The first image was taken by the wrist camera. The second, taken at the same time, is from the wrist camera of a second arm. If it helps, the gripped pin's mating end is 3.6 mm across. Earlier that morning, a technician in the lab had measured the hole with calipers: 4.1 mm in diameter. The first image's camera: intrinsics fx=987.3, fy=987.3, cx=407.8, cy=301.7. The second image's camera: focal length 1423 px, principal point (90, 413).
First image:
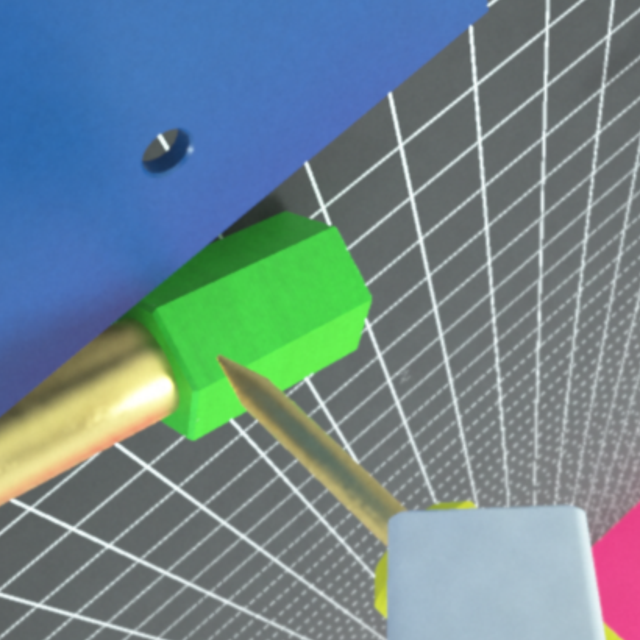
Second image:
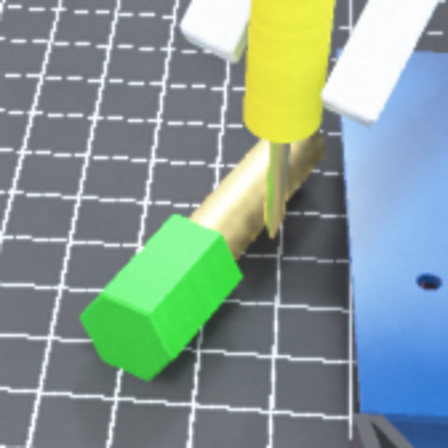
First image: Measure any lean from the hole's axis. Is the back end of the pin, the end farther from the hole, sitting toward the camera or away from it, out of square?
Away from it
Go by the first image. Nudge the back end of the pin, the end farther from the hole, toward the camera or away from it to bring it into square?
Toward the camera
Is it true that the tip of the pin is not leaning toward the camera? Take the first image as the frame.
No
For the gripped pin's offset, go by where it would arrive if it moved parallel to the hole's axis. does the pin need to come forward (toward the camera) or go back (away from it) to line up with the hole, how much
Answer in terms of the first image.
forward, 27.0 mm
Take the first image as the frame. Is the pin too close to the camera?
No.
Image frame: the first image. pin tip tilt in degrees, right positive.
-5
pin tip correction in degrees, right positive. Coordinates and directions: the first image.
5
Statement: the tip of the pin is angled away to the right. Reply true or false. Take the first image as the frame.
false
